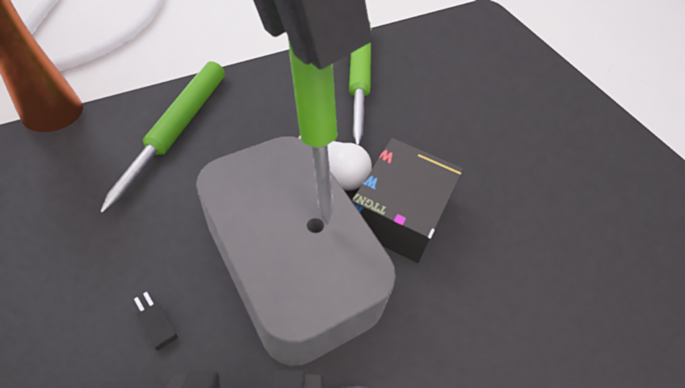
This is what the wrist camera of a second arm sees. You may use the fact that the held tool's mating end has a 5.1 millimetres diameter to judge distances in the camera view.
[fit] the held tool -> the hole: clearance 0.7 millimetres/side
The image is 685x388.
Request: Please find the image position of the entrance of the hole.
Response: (315, 225)
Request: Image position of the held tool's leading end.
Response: (327, 224)
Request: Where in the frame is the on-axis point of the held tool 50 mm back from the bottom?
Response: (315, 101)
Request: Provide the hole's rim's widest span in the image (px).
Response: 18 px
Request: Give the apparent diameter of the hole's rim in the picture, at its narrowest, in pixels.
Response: 15 px
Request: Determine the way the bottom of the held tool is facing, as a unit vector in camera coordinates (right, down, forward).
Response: [0.05, 0.74, 0.67]
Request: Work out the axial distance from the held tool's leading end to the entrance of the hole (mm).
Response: 2.2 mm
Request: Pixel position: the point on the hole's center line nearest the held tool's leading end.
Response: (315, 222)
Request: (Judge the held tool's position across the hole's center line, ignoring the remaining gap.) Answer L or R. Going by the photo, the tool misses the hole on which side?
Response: R
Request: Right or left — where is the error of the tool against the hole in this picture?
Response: Right
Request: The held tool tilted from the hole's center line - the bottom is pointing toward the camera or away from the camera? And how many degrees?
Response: Toward, 12 degrees
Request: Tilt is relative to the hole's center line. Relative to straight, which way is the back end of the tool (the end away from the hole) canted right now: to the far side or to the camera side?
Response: Far side
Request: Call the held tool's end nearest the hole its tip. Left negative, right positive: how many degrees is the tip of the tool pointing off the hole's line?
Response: 8°
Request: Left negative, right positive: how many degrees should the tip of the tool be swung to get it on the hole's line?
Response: -8°
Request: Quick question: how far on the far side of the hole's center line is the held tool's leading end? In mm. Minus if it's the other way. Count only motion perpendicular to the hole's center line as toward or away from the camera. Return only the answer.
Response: -0.3
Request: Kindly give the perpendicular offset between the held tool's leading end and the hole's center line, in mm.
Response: 4.2 mm
